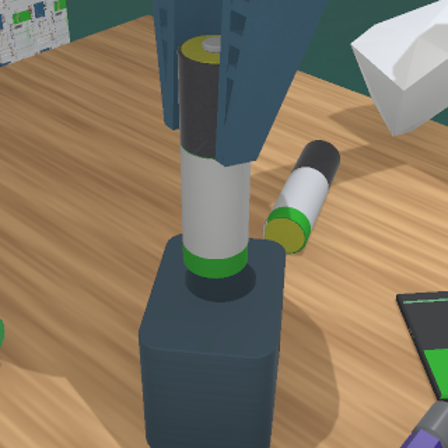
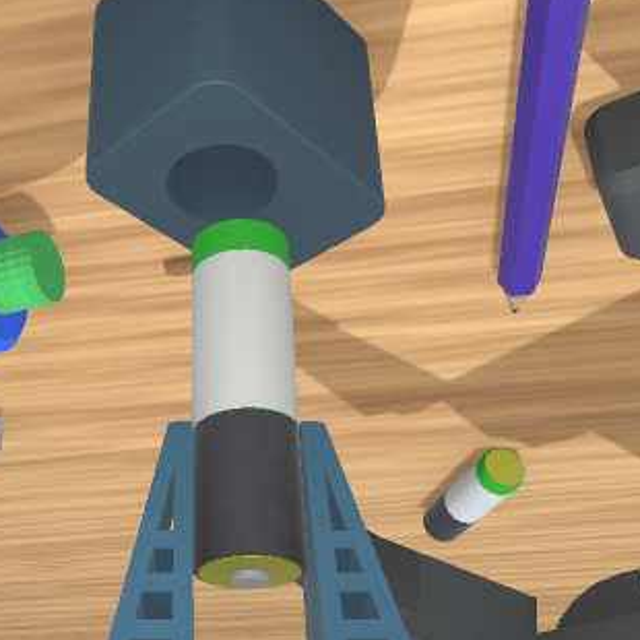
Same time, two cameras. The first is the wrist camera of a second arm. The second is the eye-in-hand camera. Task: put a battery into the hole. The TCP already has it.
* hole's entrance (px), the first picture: (220, 278)
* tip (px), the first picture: (215, 258)
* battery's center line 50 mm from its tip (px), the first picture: (215, 48)
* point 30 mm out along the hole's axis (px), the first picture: (221, 168)
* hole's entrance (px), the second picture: (222, 184)
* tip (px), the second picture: (240, 247)
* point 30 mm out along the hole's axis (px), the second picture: (226, 359)
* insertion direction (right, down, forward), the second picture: [0.00, -0.90, 0.44]
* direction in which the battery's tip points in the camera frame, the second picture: [0.00, -0.90, 0.44]
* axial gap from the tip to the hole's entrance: 9 mm
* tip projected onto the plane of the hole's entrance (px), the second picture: (238, 199)
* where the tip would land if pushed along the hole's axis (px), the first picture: (215, 289)
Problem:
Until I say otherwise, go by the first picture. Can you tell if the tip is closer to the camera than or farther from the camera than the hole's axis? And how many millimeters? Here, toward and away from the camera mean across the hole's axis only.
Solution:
closer, 4 mm
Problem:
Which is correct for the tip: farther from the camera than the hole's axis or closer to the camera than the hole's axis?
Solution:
closer
